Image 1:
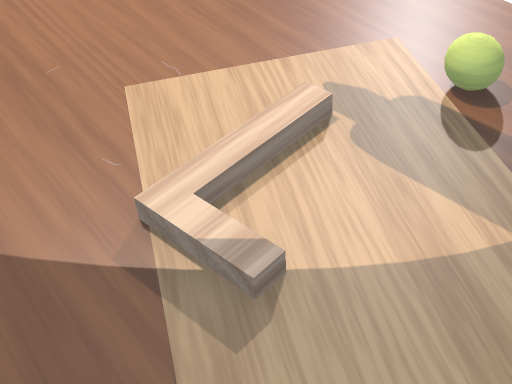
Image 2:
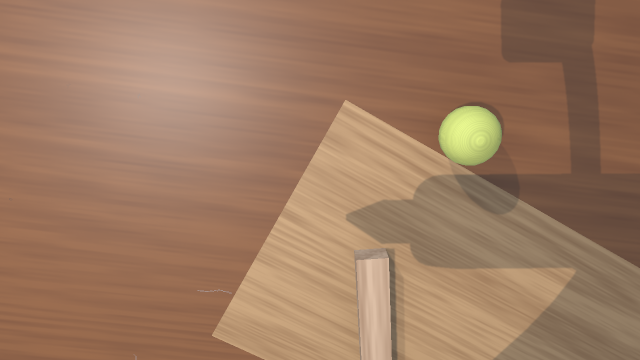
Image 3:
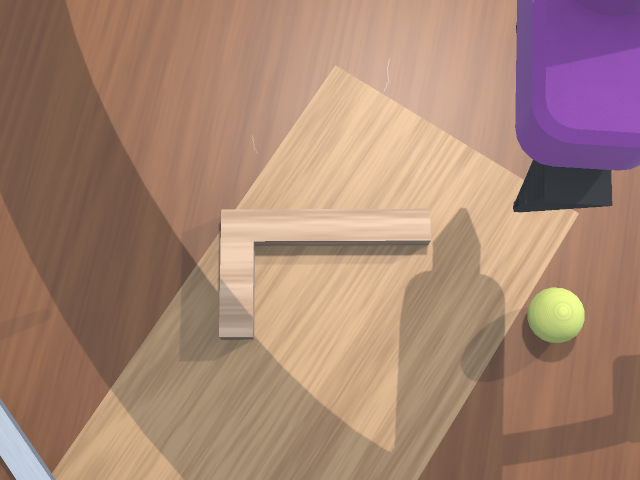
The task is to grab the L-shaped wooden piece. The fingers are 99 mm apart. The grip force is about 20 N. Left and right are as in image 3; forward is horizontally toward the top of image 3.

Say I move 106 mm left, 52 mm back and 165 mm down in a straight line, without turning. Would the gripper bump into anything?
Yes.
